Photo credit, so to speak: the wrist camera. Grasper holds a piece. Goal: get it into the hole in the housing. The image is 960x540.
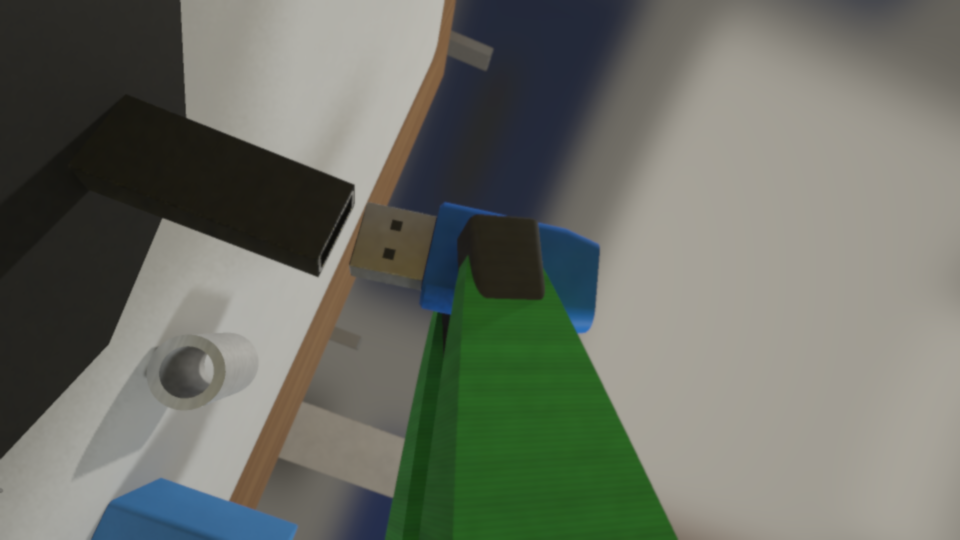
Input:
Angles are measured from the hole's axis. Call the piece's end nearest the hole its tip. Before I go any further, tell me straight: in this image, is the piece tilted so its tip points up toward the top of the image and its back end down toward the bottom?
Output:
No
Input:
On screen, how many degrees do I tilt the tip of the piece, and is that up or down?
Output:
9.5°, up
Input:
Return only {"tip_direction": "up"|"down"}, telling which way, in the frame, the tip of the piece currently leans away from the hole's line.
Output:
{"tip_direction": "down"}
